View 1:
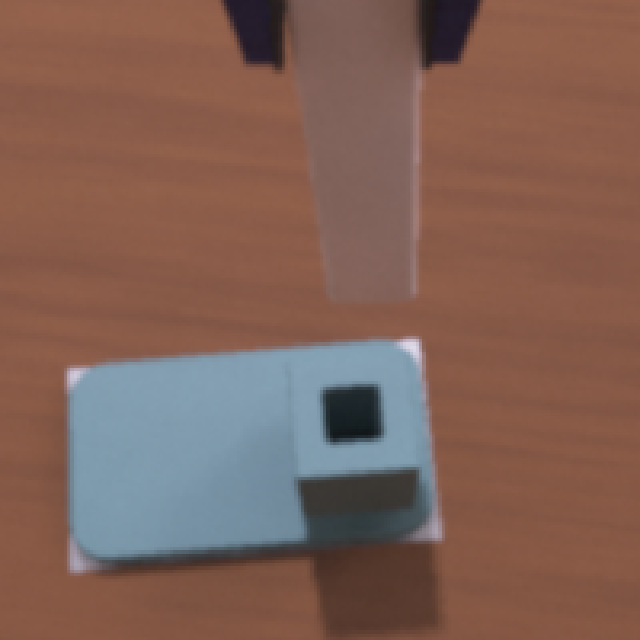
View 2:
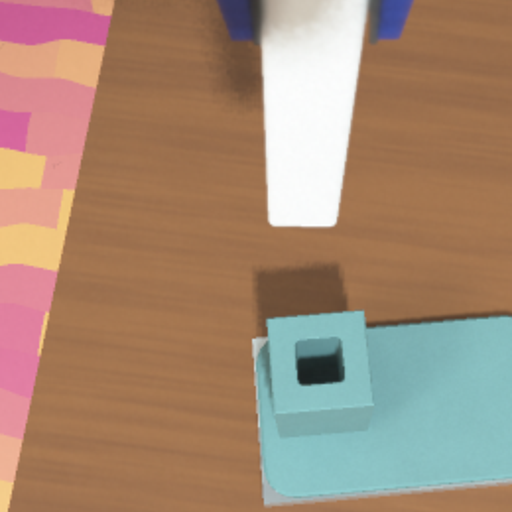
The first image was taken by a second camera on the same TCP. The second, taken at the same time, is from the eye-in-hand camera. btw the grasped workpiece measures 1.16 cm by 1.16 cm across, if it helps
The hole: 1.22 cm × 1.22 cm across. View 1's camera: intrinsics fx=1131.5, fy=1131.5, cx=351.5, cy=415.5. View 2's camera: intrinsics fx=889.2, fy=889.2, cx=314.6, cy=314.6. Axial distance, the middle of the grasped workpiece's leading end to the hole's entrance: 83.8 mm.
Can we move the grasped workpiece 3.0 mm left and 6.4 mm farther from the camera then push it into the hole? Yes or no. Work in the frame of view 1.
No. Tilt the grasped workpiece's rear end 2° right, pivoting on its tip. Turn it 5° counterclockwise, as seen from its rear end. Then make that move, and push it straight in.
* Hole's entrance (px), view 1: (352, 413)
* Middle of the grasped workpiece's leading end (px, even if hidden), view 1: (371, 264)
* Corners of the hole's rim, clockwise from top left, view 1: (320, 388), (379, 383), (384, 439), (325, 444)
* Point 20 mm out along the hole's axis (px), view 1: (352, 380)
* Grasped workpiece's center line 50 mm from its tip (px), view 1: (356, 26)
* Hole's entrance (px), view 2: (319, 360)
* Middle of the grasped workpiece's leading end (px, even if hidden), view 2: (302, 196)
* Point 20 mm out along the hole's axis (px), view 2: (319, 338)
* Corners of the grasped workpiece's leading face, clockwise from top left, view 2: (272, 168), (332, 168), (333, 224), (271, 224)
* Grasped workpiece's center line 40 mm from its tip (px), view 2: (309, 61)
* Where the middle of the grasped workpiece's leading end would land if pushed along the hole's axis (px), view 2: (308, 336)
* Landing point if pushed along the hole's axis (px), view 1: (366, 443)
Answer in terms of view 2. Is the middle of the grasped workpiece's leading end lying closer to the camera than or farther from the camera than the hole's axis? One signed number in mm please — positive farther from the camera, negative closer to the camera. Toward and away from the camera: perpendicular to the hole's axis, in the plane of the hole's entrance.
6.5
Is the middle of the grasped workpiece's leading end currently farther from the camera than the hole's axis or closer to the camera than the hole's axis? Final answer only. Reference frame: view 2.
Farther
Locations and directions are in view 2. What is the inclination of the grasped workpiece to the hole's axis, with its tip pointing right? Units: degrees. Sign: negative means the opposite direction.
-2
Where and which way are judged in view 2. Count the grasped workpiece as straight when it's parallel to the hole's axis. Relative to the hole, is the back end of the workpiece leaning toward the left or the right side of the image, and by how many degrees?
Toward the right side, 2 degrees
